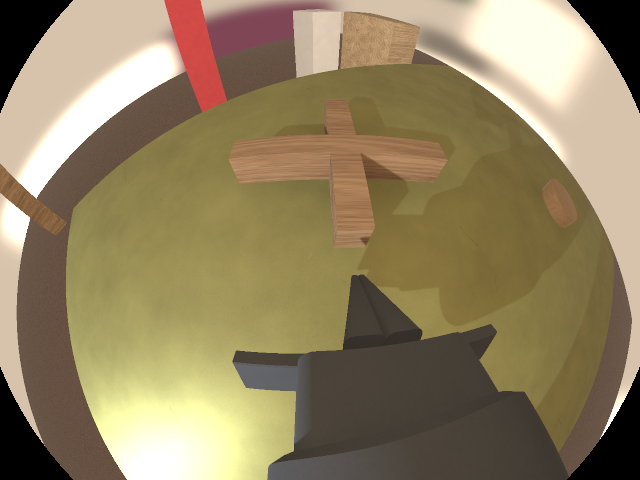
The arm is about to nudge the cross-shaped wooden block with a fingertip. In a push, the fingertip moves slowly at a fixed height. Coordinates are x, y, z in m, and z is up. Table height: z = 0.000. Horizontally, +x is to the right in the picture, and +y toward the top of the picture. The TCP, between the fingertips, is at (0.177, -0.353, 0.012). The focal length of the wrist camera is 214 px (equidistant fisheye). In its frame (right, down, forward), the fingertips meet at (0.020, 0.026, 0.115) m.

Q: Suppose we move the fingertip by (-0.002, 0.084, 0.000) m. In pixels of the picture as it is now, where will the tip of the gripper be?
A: (345, 170)

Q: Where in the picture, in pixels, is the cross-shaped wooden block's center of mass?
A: (342, 157)

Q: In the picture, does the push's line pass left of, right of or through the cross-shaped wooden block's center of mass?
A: Through it

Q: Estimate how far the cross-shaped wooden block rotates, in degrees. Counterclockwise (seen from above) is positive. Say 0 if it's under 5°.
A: 0

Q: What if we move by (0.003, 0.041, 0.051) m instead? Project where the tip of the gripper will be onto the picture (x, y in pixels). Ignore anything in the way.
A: (376, 161)

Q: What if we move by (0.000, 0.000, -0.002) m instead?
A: (356, 287)
